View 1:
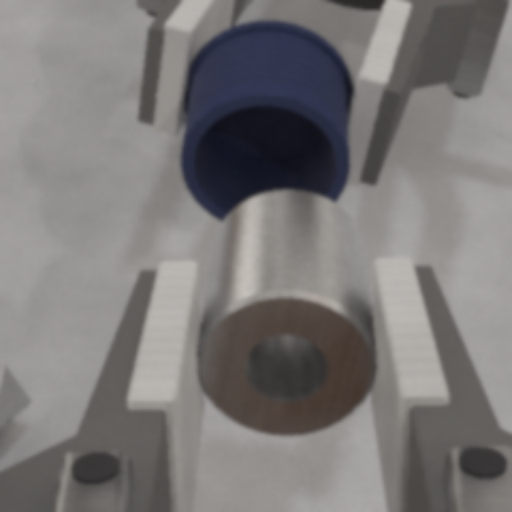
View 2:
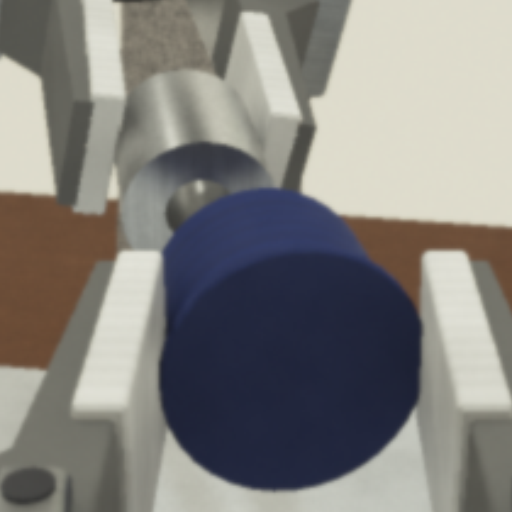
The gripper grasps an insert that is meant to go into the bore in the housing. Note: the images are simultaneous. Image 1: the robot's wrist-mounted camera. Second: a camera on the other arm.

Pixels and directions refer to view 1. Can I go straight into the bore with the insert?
No. Tilt the insert's back end 8° farther from the camera, pivoting on its leading end. Shift the insert 4.5 mm left and 0.6 mm farther from the camera. Then slide it straight in.
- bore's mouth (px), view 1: (265, 166)
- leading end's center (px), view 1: (289, 258)
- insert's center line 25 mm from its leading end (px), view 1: (286, 356)
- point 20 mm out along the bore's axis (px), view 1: (261, 237)
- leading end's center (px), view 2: (200, 212)
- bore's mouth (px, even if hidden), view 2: (259, 288)
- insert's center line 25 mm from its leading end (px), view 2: (183, 139)
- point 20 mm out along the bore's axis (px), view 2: (235, 231)
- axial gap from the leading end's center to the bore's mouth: 25.8 mm
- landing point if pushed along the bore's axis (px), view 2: (227, 283)
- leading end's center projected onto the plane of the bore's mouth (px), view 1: (291, 164)
